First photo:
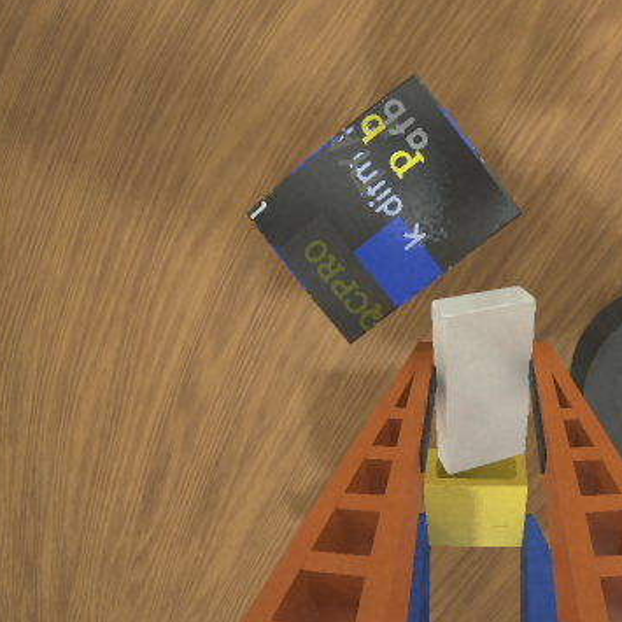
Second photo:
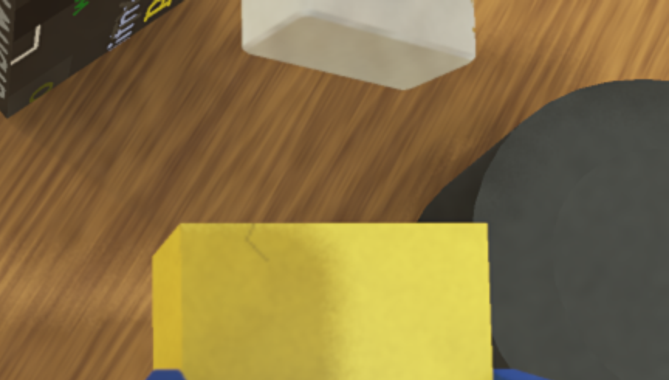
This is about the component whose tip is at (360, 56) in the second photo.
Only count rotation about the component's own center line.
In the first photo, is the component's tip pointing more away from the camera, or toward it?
Away

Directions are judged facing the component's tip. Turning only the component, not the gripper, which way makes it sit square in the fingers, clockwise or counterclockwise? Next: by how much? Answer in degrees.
25° counterclockwise

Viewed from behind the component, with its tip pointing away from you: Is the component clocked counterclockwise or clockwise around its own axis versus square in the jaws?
Counterclockwise
